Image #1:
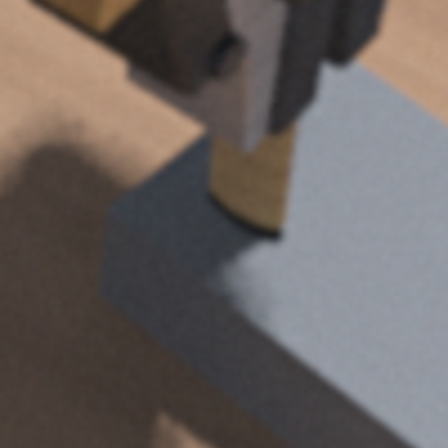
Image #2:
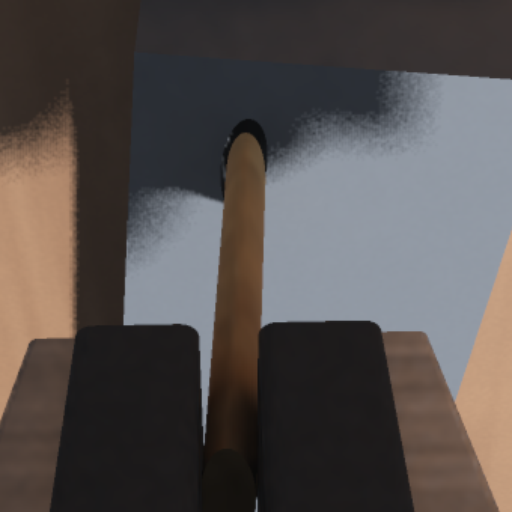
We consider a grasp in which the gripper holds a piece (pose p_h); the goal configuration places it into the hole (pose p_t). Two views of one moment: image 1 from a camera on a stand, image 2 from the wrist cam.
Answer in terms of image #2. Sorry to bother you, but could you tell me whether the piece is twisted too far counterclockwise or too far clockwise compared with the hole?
Counterclockwise
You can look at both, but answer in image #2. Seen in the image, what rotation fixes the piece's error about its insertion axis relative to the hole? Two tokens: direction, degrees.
clockwise 6
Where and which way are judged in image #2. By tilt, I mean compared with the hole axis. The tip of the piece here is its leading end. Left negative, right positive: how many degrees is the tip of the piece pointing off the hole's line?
3°
